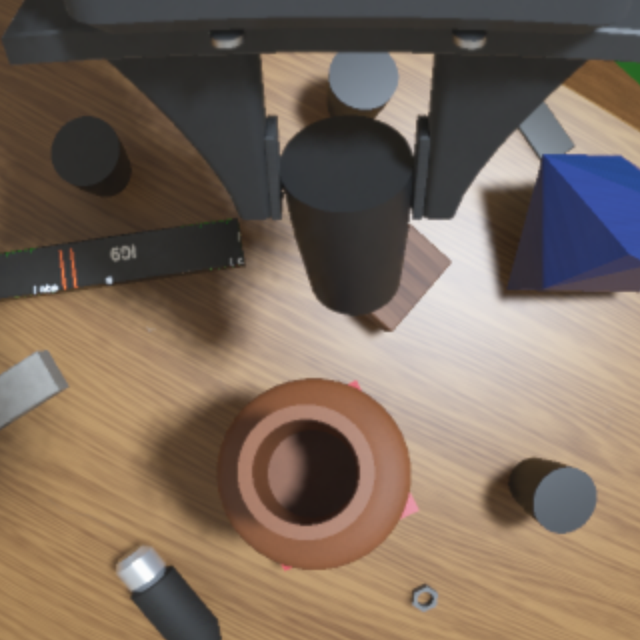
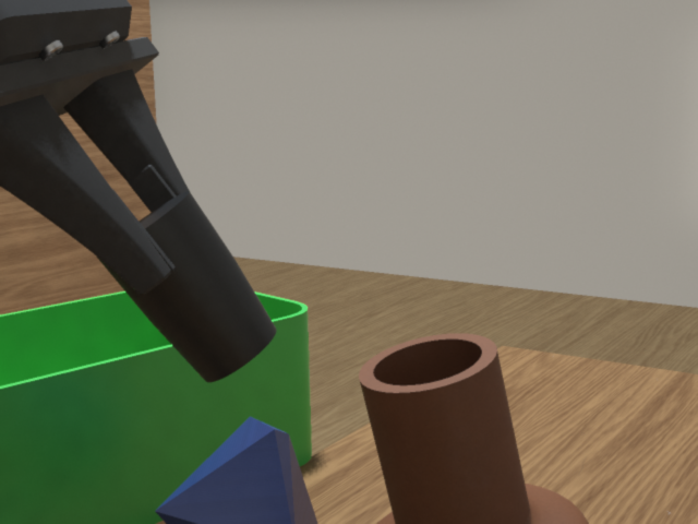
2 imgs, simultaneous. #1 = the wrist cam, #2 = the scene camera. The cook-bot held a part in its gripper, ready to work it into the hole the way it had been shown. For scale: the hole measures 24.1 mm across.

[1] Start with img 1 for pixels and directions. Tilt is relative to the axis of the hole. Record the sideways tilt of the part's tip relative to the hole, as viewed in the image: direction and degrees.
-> Right, 3°
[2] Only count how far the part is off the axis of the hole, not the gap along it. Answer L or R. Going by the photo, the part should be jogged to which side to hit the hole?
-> L
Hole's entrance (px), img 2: (427, 361)
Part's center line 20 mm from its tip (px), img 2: (189, 286)
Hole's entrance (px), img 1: (305, 472)
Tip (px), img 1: (355, 277)
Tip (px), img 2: (240, 354)
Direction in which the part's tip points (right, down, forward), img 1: [0.06, 0.61, 0.79]
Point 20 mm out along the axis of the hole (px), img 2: (407, 274)
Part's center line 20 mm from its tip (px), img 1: (350, 220)
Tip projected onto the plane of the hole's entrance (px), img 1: (354, 283)
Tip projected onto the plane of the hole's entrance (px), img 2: (246, 376)
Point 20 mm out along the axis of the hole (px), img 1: (301, 471)
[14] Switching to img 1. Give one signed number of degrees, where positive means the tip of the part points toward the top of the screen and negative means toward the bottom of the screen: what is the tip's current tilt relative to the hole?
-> -20
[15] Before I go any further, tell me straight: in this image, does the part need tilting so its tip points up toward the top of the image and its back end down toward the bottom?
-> Yes
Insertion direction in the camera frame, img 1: [0.00, 0.30, 0.95]
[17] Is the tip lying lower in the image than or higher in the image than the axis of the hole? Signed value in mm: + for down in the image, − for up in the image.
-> -43
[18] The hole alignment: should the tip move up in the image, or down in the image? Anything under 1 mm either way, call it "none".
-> Down
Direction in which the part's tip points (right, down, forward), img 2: [0.55, 0.80, 0.24]
